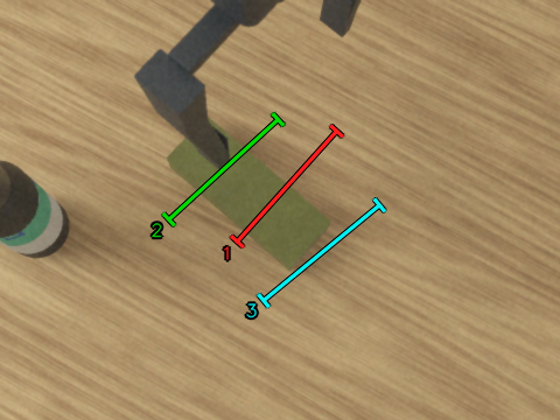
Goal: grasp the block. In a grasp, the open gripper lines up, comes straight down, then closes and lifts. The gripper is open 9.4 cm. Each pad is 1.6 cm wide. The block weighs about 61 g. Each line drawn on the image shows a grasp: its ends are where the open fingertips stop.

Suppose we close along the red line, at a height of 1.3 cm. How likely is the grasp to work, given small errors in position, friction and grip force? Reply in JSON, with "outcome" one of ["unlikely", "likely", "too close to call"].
{"outcome": "likely"}
